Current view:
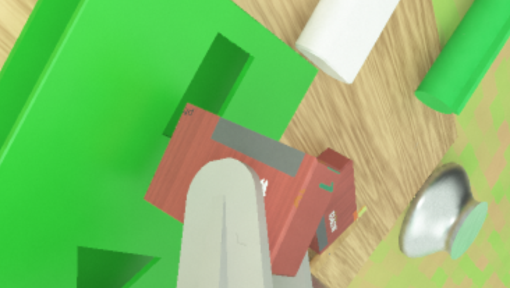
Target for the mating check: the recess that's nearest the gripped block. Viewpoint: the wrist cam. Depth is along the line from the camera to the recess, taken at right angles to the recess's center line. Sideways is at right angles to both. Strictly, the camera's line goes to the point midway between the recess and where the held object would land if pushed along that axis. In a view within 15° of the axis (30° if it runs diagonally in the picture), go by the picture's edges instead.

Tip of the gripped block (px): (180, 156)
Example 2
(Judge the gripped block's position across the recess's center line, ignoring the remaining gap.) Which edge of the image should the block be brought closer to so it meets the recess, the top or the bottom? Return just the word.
top
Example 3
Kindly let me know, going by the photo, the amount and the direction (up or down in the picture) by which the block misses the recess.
Down, 17.4 mm
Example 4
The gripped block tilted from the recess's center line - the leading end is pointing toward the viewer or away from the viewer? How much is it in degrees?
0°
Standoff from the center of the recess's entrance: 6.4 mm
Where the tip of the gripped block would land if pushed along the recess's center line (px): (165, 145)
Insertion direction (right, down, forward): [-0.67, -0.41, 0.61]
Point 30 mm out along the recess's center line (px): (293, 141)
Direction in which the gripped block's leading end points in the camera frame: [-0.73, -0.32, 0.60]
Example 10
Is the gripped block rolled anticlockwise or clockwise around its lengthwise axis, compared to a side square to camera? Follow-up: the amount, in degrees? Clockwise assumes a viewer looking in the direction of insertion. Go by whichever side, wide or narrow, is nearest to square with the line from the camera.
Anticlockwise, 5°
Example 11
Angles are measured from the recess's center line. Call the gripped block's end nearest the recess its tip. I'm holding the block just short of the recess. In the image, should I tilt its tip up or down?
Up
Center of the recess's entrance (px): (210, 94)
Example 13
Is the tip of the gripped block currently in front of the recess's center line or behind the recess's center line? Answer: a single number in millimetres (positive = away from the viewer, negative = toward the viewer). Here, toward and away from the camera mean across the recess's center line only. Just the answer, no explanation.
-3.8
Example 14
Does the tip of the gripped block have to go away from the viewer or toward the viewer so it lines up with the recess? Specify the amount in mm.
Away, 3.8 mm
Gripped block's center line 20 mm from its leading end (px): (239, 186)
